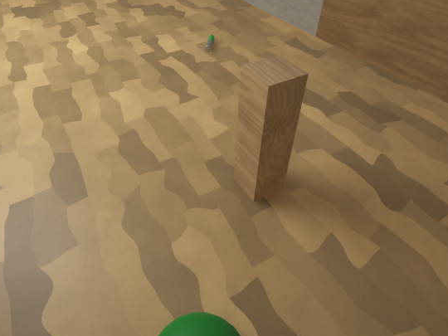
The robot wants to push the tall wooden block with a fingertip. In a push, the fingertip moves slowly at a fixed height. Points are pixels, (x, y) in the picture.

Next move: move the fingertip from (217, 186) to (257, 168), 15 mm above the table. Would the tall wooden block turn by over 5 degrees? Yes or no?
Yes
